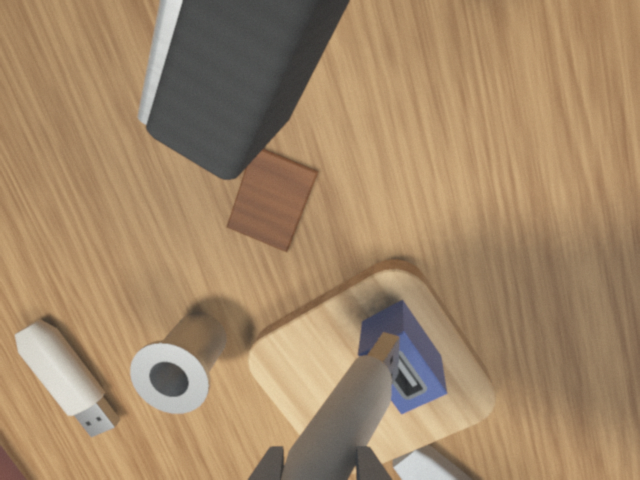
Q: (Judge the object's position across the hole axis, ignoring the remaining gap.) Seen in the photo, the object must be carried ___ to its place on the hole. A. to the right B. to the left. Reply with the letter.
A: A
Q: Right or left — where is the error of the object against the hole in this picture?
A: Left
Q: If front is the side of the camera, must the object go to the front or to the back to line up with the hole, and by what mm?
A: To the back, 7.6 mm.
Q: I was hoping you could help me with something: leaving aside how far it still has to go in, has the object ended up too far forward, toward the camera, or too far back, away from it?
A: forward
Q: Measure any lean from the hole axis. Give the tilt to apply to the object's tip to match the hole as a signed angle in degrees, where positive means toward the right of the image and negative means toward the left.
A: -21°
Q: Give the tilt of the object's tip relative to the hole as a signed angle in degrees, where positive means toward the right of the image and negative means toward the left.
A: +21°
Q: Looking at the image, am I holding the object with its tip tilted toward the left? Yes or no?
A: No
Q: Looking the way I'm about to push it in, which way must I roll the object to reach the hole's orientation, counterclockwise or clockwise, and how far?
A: Counterclockwise, 35°.
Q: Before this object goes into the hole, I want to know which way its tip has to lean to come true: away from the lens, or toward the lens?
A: Away from the lens
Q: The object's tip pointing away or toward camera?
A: toward
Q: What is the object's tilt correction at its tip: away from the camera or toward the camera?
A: The tip needs 5° away from the camera.
